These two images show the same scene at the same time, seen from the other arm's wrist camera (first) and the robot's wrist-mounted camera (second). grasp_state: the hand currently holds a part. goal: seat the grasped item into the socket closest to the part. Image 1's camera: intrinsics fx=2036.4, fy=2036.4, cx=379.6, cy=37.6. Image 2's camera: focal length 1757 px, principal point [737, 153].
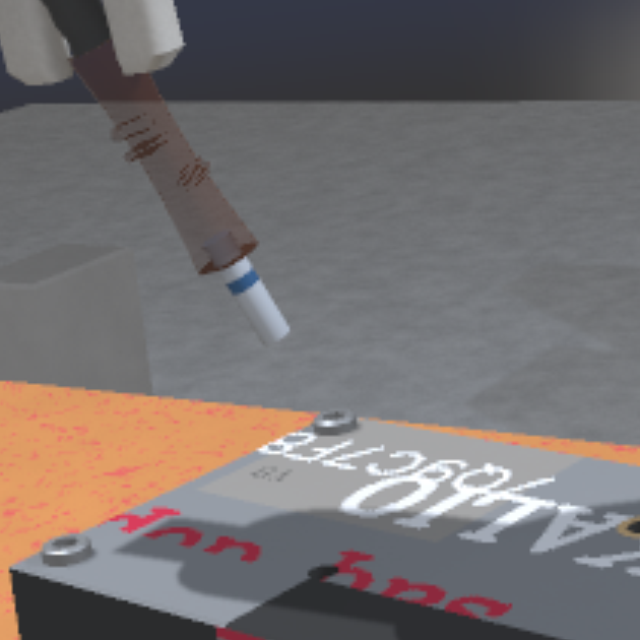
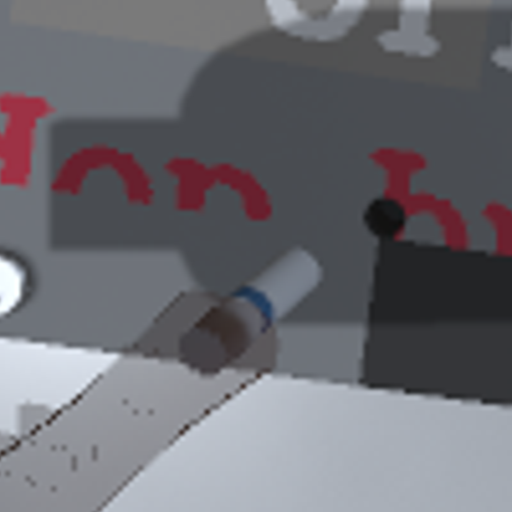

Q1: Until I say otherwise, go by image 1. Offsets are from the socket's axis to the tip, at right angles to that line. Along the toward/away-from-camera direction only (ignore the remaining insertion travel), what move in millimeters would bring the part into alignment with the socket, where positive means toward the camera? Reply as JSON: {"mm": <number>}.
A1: {"mm": 2}
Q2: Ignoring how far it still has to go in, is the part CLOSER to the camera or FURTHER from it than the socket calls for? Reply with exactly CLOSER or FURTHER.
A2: FURTHER
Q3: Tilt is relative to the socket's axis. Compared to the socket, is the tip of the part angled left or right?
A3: Right.
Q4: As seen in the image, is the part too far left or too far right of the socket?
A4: Too far left
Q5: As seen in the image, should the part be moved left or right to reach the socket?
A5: Right
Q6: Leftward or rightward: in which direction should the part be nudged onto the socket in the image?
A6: Rightward
